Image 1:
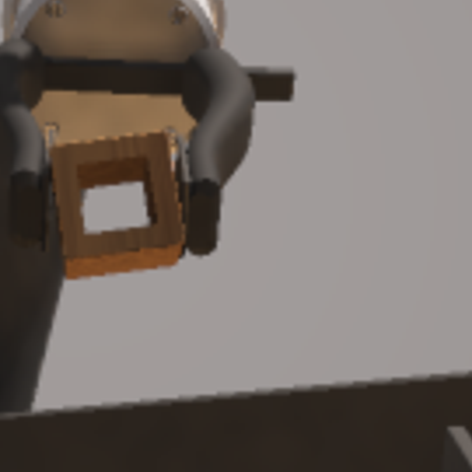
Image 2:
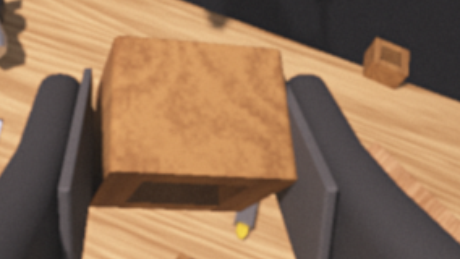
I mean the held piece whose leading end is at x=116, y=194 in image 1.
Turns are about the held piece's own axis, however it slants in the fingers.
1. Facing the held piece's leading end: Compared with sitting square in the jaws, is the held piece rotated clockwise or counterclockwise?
counterclockwise
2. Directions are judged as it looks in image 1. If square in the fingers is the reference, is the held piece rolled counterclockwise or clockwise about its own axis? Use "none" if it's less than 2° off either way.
counterclockwise
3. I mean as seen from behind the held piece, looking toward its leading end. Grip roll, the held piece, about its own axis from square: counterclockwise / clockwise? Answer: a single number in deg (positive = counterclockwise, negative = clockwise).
-11
